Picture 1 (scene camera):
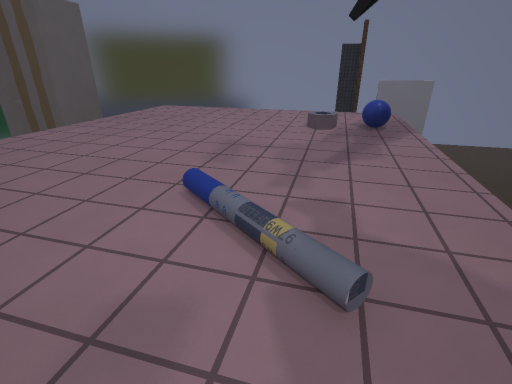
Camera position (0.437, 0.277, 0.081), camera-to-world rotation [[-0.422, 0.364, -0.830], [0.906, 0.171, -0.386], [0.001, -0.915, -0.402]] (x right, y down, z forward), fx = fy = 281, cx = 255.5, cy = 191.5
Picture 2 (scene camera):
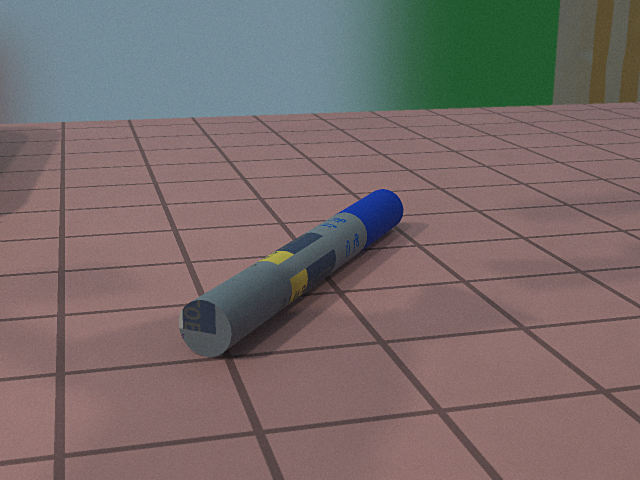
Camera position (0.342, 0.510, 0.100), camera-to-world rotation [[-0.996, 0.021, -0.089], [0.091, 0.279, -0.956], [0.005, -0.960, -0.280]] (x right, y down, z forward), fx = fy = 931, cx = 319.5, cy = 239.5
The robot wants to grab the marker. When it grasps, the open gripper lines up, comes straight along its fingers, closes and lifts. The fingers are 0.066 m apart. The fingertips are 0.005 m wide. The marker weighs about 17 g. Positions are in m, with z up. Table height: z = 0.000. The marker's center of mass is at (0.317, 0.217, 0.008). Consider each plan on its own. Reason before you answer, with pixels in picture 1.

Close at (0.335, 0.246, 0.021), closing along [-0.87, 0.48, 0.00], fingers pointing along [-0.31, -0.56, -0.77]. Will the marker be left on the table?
Open fingertips: (224, 247) and (340, 201)
Their height above the table: 0.021 m
Way in: clear.
Between the pads: nothing. They close 0.004 m short of it.
Answer: Yes

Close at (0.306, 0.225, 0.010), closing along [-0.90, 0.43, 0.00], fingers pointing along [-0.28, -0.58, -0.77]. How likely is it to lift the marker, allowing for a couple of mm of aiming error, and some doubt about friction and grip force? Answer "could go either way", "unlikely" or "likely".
Open fingertips: (219, 226) and (308, 192)
Their height above the table: 0.010 m
Way in: clear.
The fingers overlap it by 0.010 m from their tips.
Width at the pads: 0.015 m
Once gripped, the pads press on it about 5° from head-on.
Weight: about 17 g
Center of mass: (247, 215)
The pads can hold that.
Answer: likely

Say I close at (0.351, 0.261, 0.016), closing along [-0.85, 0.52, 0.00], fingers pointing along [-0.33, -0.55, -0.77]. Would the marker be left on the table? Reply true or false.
Open fingertips: (238, 297) and (370, 234)
Their height above the table: 0.016 m
Way in: clear.
The fingers overlap it by 0.002 m from their tips.
They meet a corner or a slope.
That's too steep for friction to hold.
Answer: true

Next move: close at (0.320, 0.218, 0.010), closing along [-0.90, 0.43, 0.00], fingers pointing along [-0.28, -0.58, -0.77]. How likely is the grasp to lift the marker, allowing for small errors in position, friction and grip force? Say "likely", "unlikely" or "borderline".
Open fingertips: (191, 237) and (291, 199)
Their height above the table: 0.010 m
Way in: clear.
The fingers overlap it by 0.010 m from their tips.
Width at the pads: 0.015 m
Once gripped, the pads press on it about 5° from head-on.
Weight: about 17 g
Center of mass: (247, 215)
The pads can hold that.
Answer: likely

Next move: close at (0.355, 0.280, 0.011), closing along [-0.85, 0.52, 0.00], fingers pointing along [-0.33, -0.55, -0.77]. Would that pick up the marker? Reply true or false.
Open fingertips: (290, 341) and (416, 260)
Their height above the table: 0.011 m
Way in: clear.
Between the pads: nothing. They close 0.001 m to the side of it.
Answer: false

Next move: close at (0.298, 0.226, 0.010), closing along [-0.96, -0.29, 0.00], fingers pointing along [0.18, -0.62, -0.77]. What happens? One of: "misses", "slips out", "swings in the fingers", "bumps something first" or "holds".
Open fingertips: (271, 230) and (280, 180)
Their height above the table: 0.010 m
Way in: a finger hits the marker at (287, 226).
Answer: bumps something first
